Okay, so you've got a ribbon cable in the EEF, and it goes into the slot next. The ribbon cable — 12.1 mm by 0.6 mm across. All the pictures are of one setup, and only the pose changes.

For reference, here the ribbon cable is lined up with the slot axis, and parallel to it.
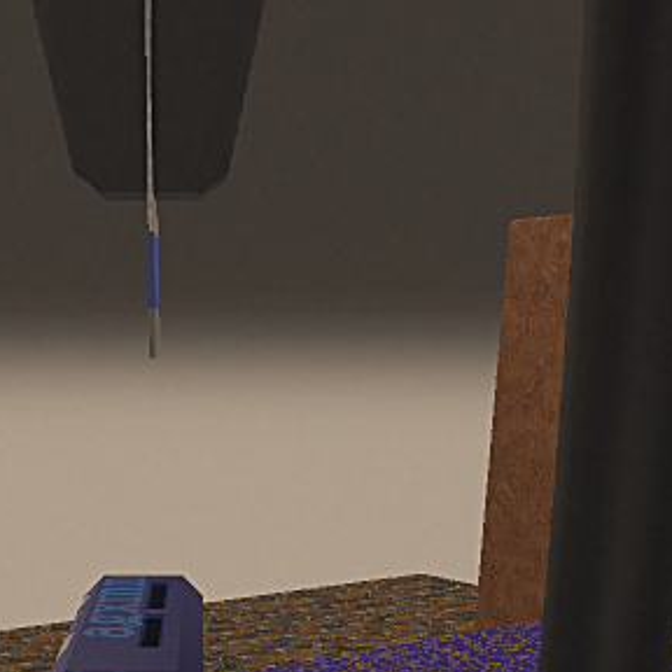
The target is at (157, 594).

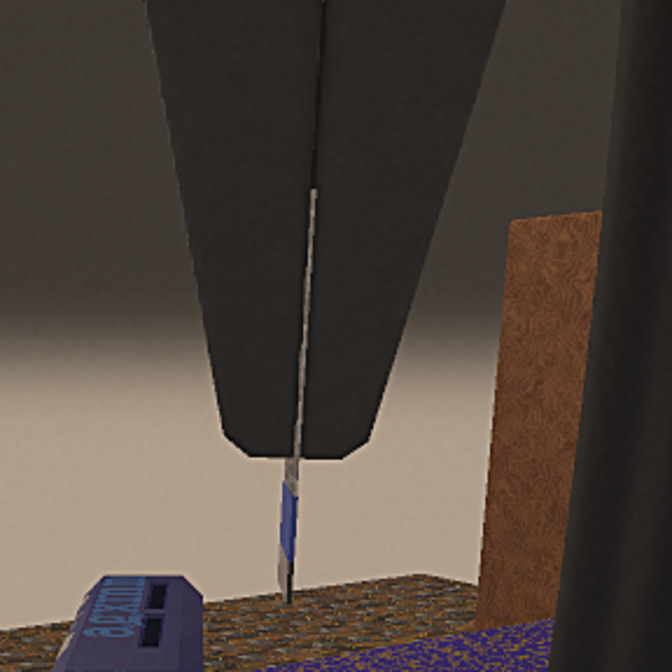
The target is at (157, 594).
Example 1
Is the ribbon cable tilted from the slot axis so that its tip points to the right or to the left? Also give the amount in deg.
Left, 2°

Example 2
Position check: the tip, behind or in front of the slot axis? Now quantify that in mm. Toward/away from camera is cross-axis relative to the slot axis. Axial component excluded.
Behind, 0.9 mm

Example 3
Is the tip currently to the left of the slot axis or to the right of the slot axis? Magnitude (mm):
Right, 12.7 mm

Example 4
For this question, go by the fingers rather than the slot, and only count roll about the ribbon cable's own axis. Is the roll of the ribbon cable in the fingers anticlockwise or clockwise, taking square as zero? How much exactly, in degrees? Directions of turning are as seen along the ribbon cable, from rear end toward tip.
0°

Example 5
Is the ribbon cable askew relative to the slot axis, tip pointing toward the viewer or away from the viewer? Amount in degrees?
Away, 1°
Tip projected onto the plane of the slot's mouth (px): (284, 593)
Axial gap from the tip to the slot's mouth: 0.3 mm

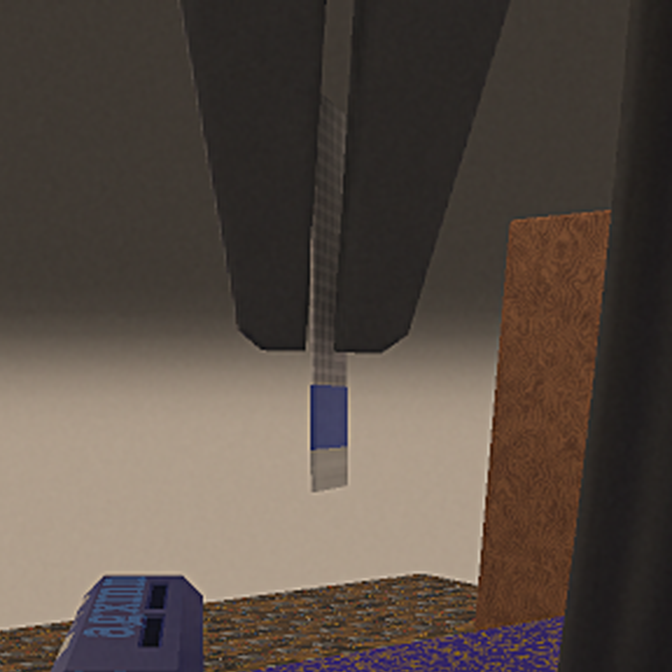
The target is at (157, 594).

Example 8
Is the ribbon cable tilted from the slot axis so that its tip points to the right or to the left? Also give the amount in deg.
Right, 2°

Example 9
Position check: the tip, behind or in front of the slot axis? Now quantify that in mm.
Behind, 8.9 mm

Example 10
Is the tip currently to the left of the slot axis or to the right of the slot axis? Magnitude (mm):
Right, 17.3 mm

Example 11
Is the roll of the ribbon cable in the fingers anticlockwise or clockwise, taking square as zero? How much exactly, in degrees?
Clockwise, 21°

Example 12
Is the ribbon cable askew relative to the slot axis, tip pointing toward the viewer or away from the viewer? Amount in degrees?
Toward, 4°
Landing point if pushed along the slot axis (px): (326, 580)
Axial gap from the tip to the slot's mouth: 9.4 mm

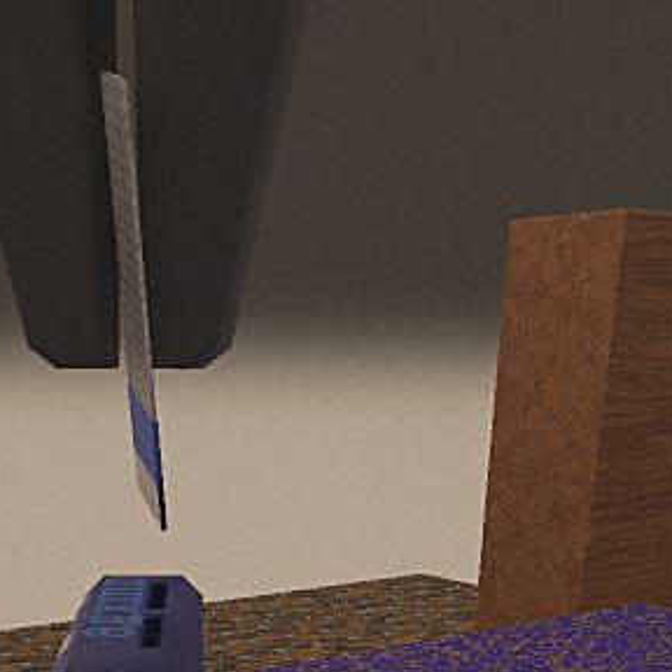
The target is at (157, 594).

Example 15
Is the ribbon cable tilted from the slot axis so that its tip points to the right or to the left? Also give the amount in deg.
Right, 4°

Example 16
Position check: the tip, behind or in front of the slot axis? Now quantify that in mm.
In front, 2.1 mm

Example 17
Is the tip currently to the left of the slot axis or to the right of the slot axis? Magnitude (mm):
Left, 0.5 mm

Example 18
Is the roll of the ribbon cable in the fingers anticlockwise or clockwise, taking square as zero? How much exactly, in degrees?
Anticlockwise, 25°

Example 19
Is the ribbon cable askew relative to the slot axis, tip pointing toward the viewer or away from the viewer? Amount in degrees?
Away, 14°
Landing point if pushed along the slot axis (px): (153, 599)
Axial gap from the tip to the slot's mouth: 8.8 mm

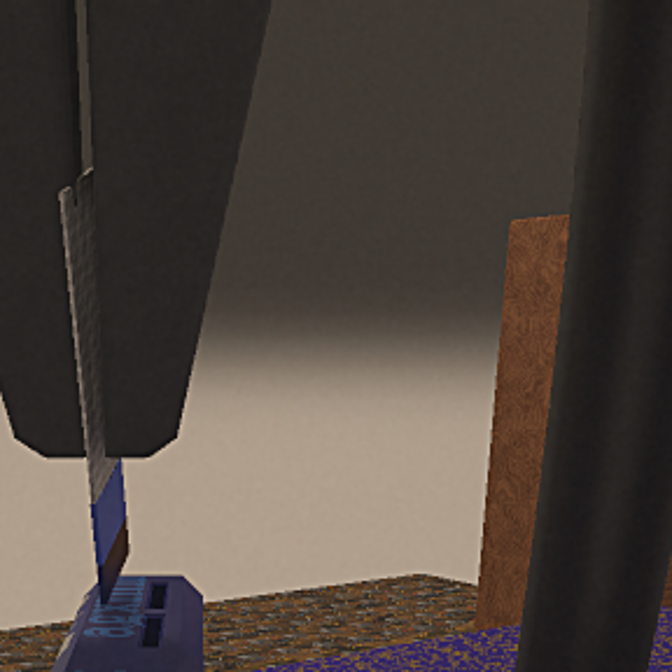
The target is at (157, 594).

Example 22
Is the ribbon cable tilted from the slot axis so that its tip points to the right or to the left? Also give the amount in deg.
Right, 3°

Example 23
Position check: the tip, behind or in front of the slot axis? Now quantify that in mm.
0.0 mm

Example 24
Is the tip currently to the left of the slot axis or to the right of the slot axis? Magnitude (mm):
Left, 4.2 mm

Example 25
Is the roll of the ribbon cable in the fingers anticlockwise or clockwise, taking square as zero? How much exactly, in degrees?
Clockwise, 8°

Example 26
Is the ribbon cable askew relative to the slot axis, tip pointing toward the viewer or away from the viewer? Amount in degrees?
Away, 15°
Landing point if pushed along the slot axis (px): (116, 595)
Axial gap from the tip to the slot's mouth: 1.8 mm

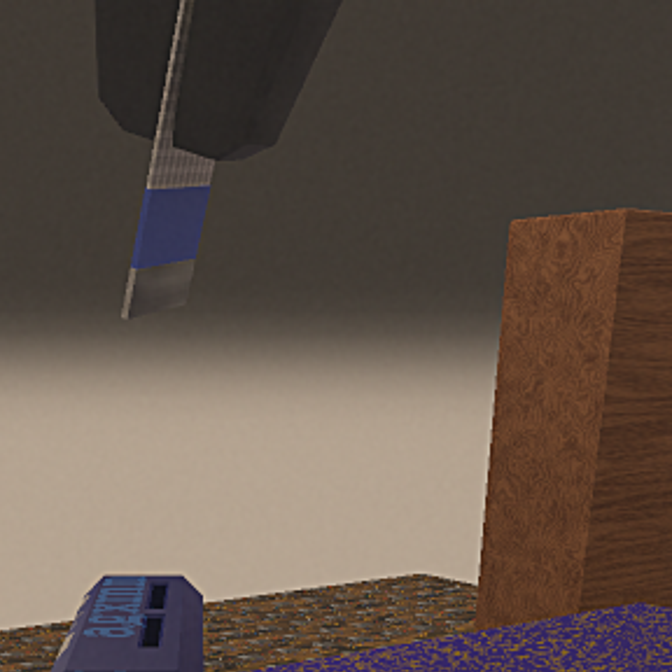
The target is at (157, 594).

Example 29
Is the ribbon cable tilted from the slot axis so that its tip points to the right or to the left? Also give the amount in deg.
Left, 13°

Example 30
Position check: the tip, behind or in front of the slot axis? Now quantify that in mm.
In front, 4.1 mm

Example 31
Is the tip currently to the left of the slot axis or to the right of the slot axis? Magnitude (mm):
Right, 0.1 mm

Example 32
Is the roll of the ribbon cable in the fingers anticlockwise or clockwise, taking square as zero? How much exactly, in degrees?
0°

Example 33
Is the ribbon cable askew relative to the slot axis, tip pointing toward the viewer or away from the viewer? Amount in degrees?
Away, 14°
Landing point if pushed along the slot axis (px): (158, 603)
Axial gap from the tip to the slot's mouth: 25.9 mm

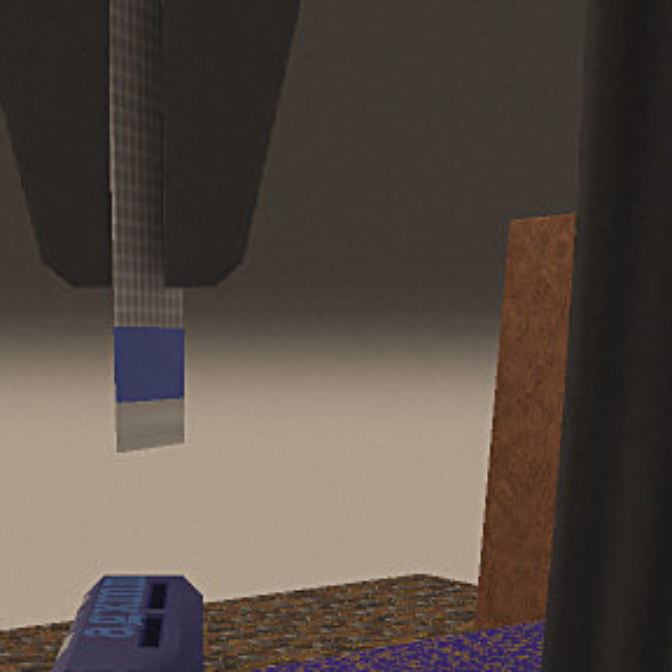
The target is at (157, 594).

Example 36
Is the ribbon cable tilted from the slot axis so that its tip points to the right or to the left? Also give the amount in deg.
0°

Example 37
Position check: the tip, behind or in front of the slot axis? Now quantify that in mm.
In front, 6.8 mm

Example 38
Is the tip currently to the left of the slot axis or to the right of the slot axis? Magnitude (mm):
Left, 0.3 mm

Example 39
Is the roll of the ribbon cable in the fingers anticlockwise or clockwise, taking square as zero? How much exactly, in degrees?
Clockwise, 26°

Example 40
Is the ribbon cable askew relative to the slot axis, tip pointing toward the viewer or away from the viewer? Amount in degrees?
0°
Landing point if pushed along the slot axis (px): (154, 608)
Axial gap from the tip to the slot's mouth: 14.6 mm

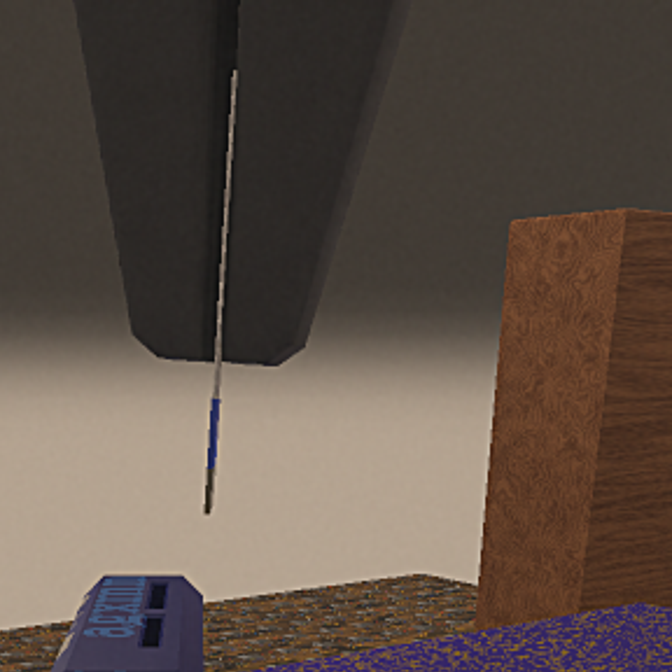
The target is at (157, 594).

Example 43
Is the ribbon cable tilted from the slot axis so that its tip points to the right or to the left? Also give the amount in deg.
Left, 4°

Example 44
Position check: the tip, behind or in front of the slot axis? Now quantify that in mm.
In front, 1.7 mm

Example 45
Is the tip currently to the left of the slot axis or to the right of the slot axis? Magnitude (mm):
Right, 5.1 mm

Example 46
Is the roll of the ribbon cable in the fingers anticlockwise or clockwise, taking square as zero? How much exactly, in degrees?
Anticlockwise, 12°

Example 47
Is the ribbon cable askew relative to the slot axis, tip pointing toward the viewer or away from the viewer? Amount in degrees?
Toward, 2°
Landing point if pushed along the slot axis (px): (208, 598)
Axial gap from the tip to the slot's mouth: 8.5 mm
